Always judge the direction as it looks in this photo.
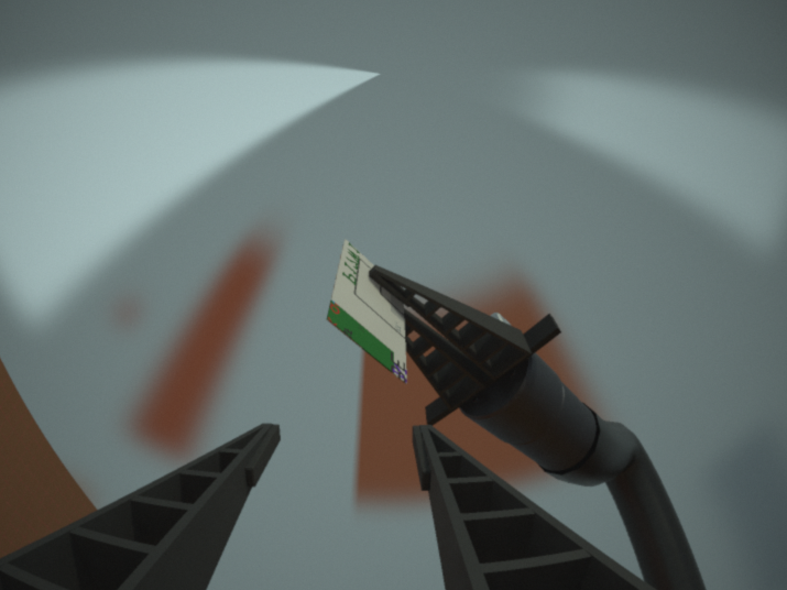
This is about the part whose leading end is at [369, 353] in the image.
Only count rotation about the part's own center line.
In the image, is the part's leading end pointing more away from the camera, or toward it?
Toward
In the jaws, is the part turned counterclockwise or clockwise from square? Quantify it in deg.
Clockwise, 4.7°
